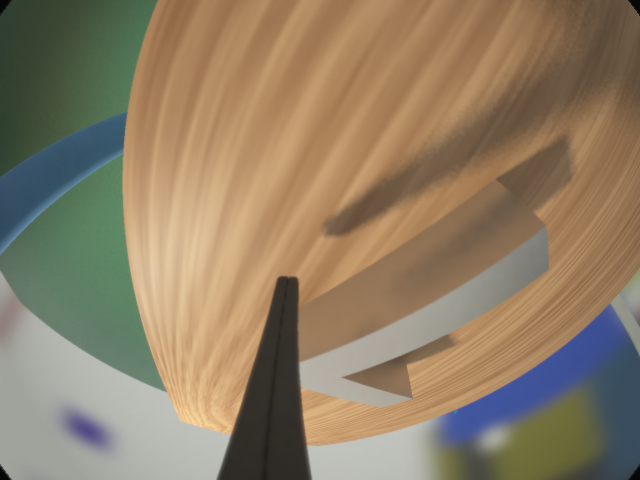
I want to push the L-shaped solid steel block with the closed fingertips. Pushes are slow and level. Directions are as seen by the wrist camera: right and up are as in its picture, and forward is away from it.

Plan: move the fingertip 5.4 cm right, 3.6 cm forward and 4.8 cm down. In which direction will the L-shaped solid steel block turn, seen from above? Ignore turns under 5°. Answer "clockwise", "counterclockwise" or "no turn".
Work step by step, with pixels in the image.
The push goes from (288, 281) to (393, 349).
In the image, it goes mostly right.
The center of mass is at (377, 343).
The push's line passes through the center of mass.
Pushing right, through the center of mass, slides it with almost no turn.
Answer: no turn

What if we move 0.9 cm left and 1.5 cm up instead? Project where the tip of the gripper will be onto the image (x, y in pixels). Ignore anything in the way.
(265, 240)

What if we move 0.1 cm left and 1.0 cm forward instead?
(289, 277)

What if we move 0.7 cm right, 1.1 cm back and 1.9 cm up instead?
(304, 230)

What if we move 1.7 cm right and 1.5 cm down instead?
(332, 319)
